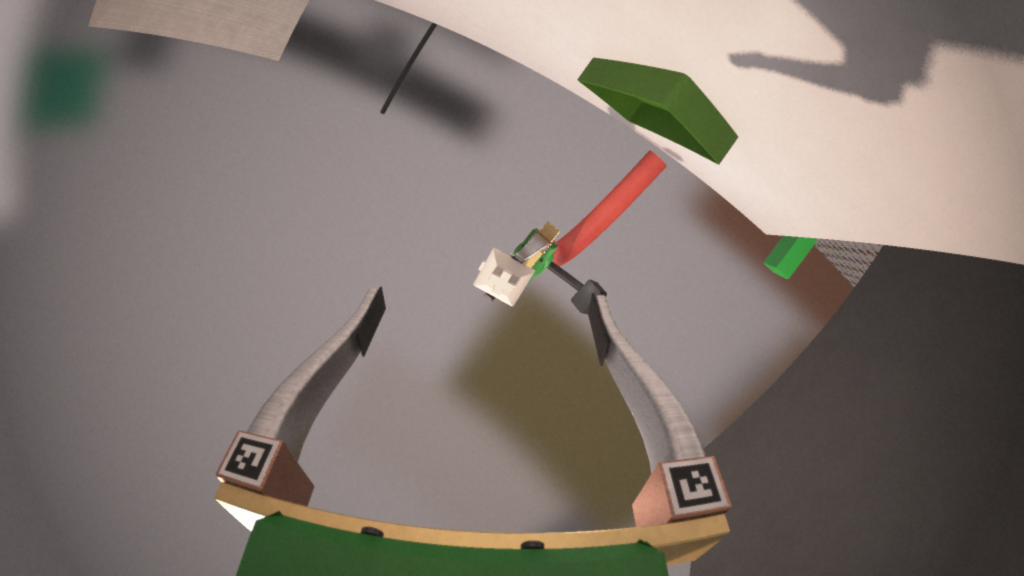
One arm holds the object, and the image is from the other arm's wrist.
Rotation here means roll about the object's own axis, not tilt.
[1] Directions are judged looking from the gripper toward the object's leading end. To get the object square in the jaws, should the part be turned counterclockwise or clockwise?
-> Counterclockwise

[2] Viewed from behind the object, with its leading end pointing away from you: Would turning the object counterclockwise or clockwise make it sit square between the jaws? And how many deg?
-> Counterclockwise, 7°
